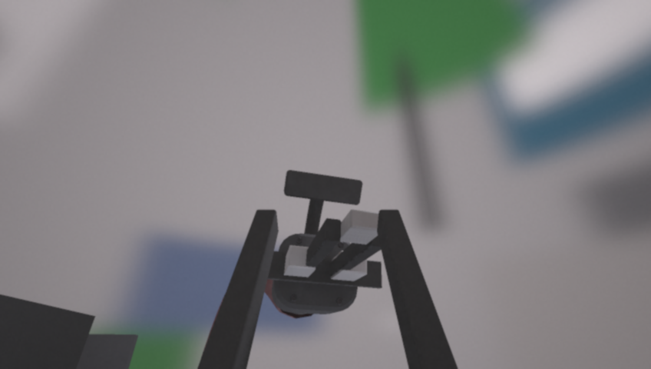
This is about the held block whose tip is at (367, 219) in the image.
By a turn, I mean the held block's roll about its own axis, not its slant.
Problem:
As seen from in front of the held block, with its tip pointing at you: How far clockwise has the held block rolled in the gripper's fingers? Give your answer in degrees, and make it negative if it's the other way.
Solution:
0
